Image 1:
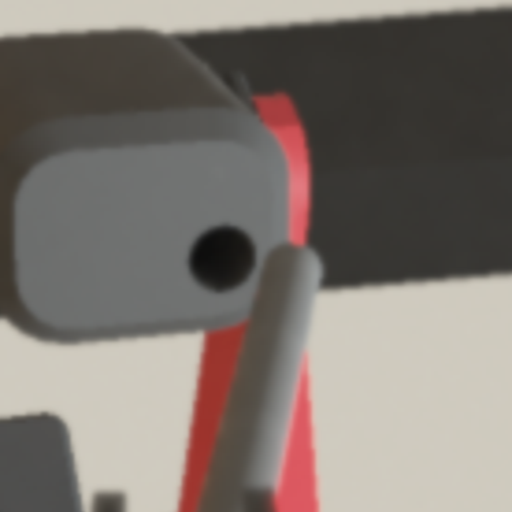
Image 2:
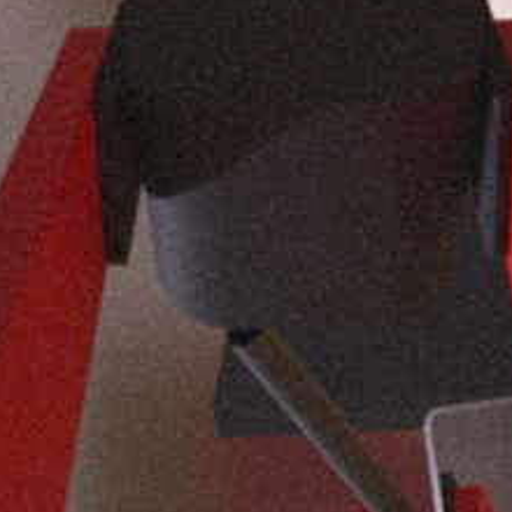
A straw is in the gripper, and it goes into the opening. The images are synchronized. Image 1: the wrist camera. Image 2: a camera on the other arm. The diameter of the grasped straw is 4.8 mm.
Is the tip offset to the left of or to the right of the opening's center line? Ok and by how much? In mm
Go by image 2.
right, 0.6 mm
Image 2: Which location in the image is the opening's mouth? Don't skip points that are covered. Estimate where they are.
(234, 268)
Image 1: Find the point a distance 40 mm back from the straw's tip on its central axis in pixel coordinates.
(243, 474)
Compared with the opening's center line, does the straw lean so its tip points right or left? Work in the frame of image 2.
left
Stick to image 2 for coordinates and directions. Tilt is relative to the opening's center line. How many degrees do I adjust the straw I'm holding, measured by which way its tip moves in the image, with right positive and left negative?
21°
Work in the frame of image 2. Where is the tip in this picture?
(244, 328)
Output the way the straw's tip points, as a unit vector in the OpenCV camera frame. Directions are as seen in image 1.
[0.11, -0.38, 0.92]
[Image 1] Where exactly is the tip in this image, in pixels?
(291, 269)
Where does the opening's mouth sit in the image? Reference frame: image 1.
(222, 258)
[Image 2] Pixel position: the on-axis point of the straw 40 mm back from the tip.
(364, 475)
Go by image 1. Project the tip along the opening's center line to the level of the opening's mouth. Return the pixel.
(222, 190)
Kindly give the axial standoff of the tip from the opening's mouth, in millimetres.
22.6 mm
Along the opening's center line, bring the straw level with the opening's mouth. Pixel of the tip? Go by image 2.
(235, 211)
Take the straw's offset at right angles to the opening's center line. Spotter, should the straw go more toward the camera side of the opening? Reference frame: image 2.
Yes
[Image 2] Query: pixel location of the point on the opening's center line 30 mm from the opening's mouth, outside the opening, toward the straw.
(246, 415)
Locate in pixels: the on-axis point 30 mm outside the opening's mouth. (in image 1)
(316, 377)
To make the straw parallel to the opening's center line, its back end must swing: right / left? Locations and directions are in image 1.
right
